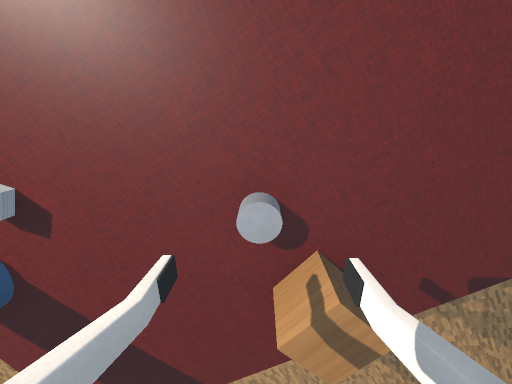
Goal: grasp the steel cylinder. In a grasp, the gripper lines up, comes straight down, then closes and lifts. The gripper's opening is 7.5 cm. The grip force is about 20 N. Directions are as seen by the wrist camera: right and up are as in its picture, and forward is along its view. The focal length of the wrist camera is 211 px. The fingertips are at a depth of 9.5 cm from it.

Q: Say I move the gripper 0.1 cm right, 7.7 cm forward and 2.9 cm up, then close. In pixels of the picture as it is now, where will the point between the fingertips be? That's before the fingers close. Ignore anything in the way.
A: (258, 197)

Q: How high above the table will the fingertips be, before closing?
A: 1.4 cm

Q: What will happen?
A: A finger catches its edge, and pushes it aside.
